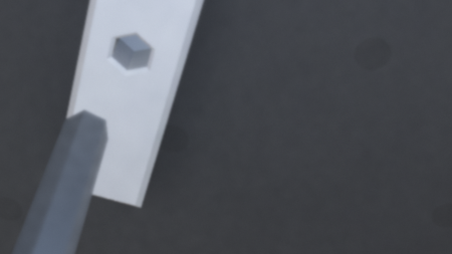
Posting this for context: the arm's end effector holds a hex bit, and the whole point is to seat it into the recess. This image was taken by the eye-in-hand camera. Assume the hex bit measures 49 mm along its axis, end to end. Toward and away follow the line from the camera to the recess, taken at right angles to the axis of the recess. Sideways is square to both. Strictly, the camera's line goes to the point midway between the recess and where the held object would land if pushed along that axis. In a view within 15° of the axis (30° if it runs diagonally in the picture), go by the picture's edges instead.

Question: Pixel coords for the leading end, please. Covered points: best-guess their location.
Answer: [87, 127]

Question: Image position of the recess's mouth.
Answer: [130, 54]

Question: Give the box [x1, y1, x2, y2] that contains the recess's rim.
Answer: [111, 36, 150, 71]

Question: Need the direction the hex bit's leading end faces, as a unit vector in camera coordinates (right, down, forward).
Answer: [0.03, -0.56, 0.83]

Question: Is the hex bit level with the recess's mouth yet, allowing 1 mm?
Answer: No

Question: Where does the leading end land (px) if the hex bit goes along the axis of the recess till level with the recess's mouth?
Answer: [116, 57]

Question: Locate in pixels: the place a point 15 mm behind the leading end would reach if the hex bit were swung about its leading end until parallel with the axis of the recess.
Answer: [64, 182]

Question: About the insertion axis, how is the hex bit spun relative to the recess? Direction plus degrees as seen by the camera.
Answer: CCW 16°

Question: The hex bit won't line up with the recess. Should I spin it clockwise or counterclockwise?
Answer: Spin it 16° clockwise.

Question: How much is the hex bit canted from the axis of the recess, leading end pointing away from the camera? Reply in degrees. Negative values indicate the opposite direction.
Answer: 0

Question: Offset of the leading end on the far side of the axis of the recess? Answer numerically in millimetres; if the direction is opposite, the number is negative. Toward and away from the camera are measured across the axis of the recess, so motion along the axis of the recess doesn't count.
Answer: 2

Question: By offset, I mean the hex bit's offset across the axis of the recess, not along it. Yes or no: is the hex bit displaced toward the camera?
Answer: No

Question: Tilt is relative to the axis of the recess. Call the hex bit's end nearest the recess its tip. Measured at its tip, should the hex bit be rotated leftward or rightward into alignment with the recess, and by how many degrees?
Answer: Rightward, 2°

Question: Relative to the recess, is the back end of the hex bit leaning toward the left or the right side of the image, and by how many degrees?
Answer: Toward the right side, 2 degrees
